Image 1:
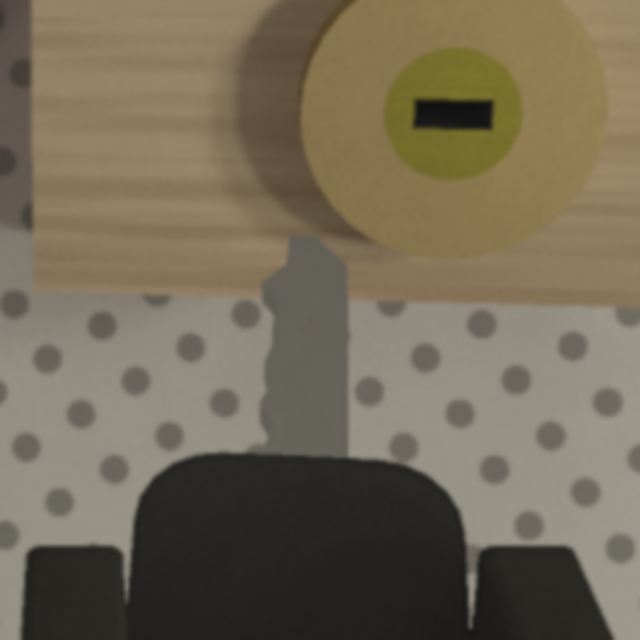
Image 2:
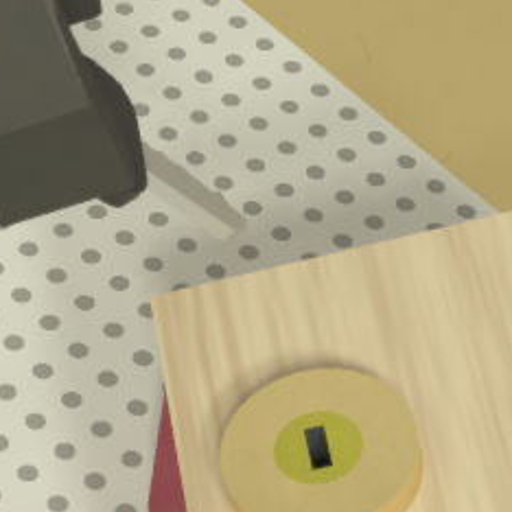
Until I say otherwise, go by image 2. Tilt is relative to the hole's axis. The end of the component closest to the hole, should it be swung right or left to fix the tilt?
It should be swung left.
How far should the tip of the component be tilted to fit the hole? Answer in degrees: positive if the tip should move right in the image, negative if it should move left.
-32°
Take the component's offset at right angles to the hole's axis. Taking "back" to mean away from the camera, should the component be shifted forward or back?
forward
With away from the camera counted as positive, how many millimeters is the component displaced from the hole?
15.1 mm
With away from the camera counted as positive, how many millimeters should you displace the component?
-15.1 mm
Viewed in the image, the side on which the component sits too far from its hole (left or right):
Left
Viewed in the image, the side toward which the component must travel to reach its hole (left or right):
Right
